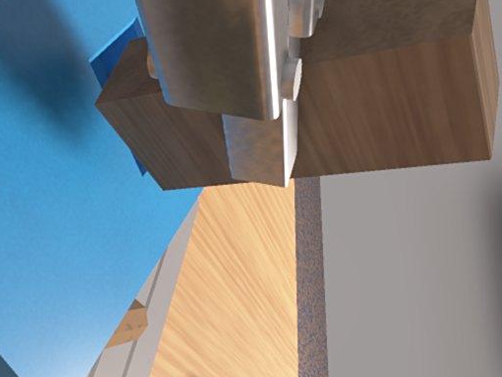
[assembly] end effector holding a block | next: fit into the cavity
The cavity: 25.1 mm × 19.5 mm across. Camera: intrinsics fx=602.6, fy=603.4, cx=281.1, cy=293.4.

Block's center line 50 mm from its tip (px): (384, 79)
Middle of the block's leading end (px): (145, 118)
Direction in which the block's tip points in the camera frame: [-0.89, 0.00, 0.45]
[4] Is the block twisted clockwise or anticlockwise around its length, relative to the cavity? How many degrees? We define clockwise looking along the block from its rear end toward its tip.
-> Anticlockwise, 13°
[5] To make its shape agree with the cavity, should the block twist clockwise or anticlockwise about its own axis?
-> Clockwise
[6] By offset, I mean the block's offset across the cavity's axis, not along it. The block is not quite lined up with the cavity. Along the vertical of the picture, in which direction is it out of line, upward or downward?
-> Downward
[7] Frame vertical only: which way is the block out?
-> Toward the bottom
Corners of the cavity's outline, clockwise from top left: (93, 62), (136, 22), (177, 125), (142, 170)
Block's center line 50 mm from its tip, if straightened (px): (390, 96)
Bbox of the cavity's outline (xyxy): [93, 22, 177, 170]
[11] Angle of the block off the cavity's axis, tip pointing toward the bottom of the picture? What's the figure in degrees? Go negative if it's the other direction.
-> +3
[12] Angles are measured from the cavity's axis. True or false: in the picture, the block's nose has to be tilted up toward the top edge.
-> True
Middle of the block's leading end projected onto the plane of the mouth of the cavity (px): (113, 121)
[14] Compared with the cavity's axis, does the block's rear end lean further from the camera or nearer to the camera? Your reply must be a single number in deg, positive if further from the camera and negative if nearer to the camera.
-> -4
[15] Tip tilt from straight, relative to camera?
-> 4° away from the camera.
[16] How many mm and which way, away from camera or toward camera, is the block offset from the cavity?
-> 11.1 mm toward the camera.
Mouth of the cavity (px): (139, 97)
